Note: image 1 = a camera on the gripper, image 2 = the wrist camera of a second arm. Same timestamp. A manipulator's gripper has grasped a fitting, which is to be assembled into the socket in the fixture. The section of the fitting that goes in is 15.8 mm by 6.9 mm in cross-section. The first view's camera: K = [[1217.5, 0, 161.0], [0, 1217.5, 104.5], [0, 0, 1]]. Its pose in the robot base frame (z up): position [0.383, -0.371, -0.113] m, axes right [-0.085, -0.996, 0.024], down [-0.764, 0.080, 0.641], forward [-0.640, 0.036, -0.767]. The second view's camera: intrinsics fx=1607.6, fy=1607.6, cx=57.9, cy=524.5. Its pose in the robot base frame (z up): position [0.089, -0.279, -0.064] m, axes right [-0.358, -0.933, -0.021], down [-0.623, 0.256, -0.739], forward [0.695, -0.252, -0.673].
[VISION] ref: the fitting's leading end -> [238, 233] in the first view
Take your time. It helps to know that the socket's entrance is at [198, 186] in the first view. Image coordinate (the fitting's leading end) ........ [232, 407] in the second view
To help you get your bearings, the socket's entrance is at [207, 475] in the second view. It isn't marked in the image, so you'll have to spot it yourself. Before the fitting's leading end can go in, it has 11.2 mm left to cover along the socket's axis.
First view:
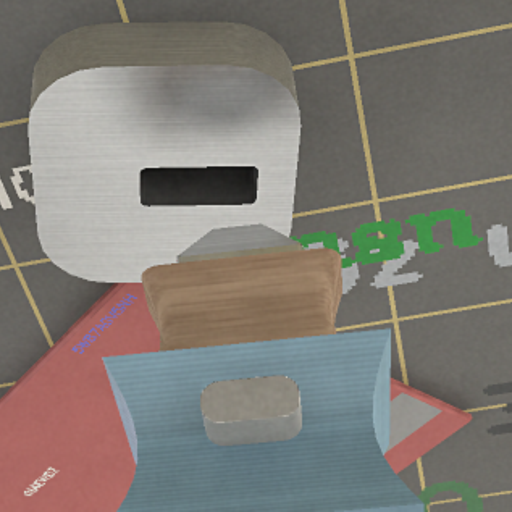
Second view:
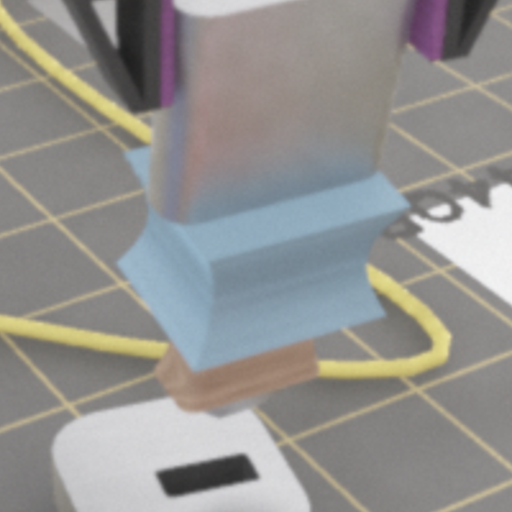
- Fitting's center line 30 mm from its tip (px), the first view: [258, 446]
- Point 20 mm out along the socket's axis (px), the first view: [206, 297]
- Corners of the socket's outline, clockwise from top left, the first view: [139, 167], [258, 165], [256, 204], [140, 206]
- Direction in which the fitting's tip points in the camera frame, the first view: [-0.03, -0.73, 0.69]
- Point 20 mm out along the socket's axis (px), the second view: [212, 376]
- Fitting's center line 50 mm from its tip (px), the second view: [270, 144]
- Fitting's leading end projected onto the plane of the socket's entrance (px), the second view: [228, 461]
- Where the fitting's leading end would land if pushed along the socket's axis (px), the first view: [232, 174]

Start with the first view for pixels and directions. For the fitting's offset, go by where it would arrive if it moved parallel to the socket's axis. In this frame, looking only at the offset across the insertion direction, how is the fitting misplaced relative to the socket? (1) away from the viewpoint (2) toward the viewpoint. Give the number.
2

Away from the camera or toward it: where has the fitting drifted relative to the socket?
Toward it

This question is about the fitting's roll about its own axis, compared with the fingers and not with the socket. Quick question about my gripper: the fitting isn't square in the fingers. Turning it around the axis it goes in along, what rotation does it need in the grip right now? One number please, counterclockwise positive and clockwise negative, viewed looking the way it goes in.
-7°

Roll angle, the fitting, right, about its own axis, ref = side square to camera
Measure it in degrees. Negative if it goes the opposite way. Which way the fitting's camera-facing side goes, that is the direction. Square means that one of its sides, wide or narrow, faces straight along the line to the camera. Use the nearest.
-2

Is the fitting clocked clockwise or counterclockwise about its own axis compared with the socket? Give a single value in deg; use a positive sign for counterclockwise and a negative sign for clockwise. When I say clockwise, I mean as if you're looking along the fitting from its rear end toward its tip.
8

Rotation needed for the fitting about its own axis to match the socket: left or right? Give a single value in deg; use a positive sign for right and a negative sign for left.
8

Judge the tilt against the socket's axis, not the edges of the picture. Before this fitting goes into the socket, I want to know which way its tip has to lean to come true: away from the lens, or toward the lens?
Away from the lens

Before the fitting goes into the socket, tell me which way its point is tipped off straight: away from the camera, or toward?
Toward

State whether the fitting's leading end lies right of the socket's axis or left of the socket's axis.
Right
